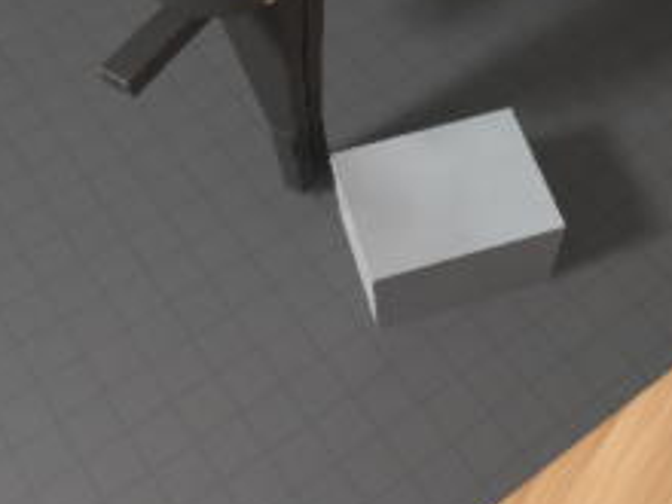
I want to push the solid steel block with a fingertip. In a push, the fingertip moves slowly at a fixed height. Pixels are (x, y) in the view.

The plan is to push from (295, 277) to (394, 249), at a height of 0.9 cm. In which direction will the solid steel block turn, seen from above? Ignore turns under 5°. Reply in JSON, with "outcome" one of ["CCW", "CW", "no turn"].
{"outcome": "no turn"}

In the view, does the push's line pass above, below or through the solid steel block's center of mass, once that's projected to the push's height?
Through it

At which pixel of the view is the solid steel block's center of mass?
(443, 220)

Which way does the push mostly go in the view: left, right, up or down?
right
